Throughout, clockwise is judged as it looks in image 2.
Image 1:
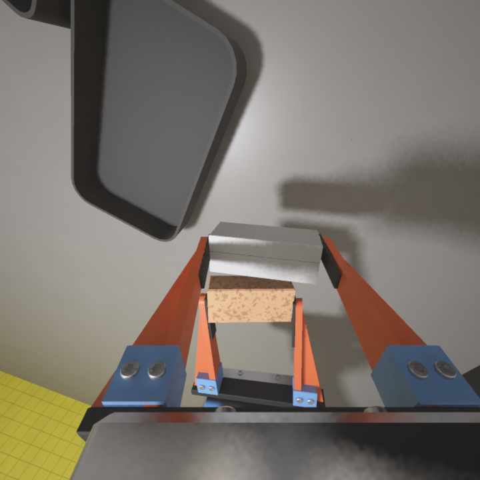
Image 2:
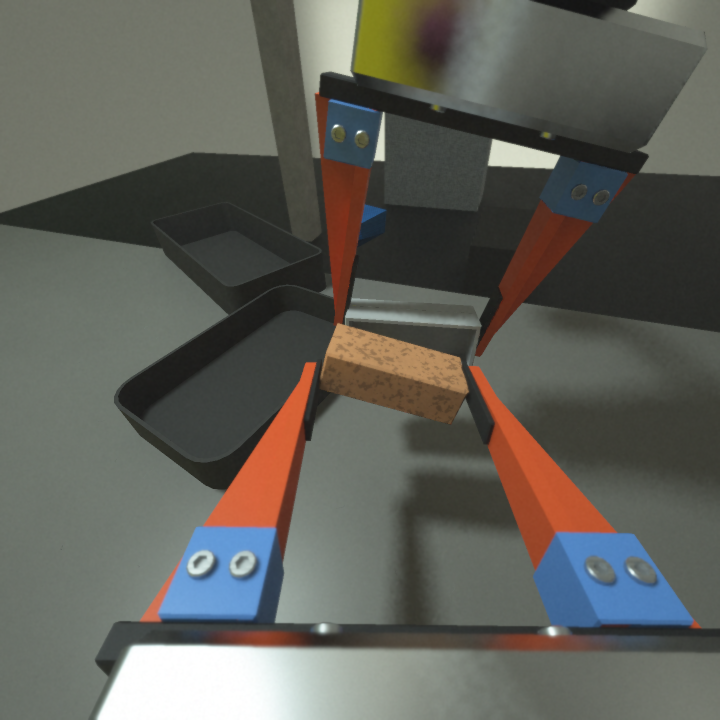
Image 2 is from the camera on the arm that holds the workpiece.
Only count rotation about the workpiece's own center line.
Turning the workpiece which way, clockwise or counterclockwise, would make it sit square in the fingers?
Counterclockwise
